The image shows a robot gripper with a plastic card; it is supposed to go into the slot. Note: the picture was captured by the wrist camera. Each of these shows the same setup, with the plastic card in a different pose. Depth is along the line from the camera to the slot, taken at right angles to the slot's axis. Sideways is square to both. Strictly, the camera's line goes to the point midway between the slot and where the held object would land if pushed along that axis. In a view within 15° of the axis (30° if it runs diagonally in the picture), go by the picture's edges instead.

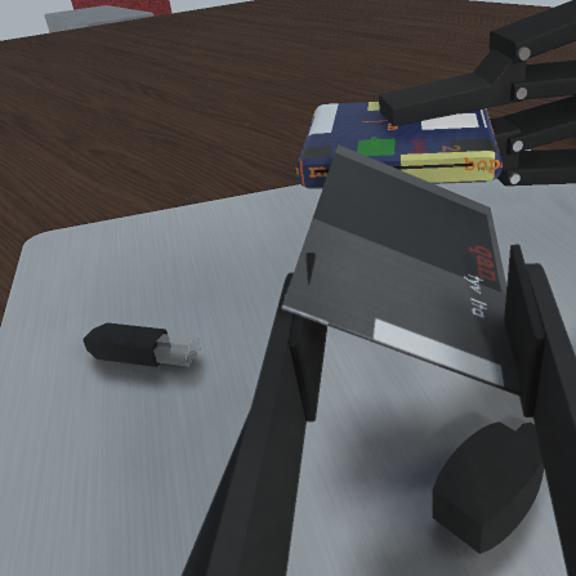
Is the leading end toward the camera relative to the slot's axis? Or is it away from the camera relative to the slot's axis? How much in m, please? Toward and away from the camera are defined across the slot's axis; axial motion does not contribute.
Toward, 0.0026 m
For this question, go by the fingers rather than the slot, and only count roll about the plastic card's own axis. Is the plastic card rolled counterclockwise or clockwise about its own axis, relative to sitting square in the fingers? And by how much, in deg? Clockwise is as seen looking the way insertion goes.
Clockwise, 26°
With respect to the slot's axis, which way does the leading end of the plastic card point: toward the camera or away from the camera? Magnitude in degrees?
Away, 4°
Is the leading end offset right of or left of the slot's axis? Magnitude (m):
Right, 0.0074 m
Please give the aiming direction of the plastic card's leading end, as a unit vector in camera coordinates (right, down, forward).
[0.08, -0.52, 0.85]

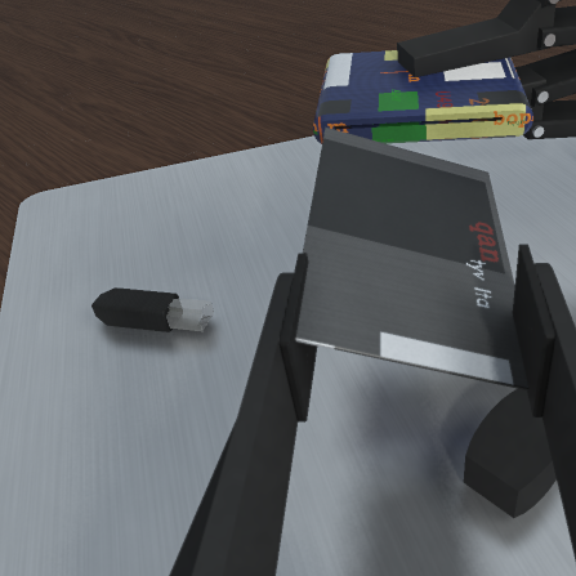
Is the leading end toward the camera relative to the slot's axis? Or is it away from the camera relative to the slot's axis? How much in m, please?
Away, 0.0040 m
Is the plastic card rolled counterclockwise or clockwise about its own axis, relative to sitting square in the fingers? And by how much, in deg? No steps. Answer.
Clockwise, 21°
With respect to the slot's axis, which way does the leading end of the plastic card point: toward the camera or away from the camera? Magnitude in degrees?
0°
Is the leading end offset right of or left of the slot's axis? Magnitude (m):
Left, 0.0033 m
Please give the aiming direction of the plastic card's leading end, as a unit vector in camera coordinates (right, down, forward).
[0.03, -0.64, 0.77]

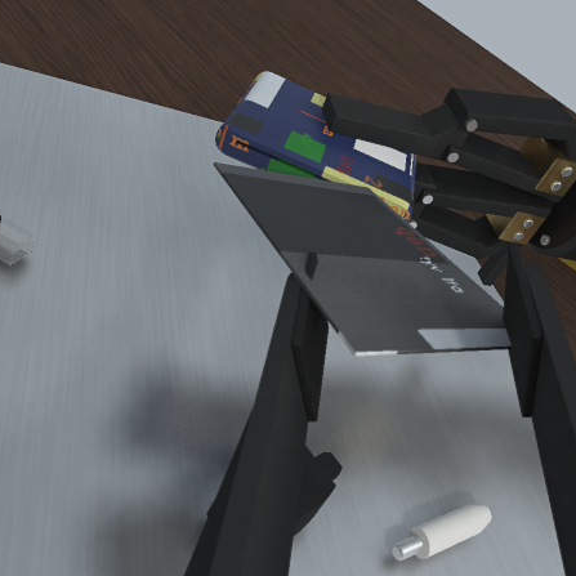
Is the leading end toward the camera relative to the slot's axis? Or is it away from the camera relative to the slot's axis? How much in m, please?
Toward, 0.0066 m
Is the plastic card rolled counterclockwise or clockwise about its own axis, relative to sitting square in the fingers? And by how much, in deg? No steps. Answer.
Clockwise, 28°
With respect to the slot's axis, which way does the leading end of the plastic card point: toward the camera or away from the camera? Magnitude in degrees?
Away, 15°
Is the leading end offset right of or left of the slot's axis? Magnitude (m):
Left, 0.0044 m
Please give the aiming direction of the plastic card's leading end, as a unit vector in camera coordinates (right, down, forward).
[-0.49, -0.51, 0.71]
